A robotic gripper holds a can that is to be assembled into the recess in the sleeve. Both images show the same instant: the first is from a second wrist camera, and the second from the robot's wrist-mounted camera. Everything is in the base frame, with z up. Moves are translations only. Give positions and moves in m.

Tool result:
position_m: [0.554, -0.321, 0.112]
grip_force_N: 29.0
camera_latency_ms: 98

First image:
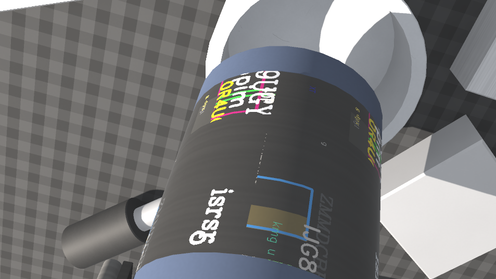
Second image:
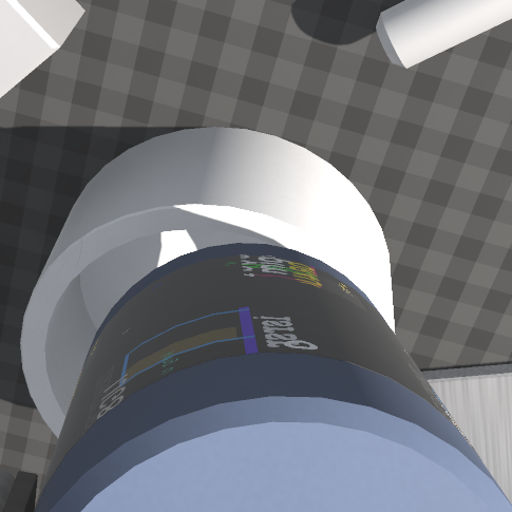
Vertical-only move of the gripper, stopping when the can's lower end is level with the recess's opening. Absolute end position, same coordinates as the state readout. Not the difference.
[0.554, -0.321, 0.096]

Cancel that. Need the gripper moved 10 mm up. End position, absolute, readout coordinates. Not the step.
[0.554, -0.321, 0.122]

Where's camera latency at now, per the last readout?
98 ms
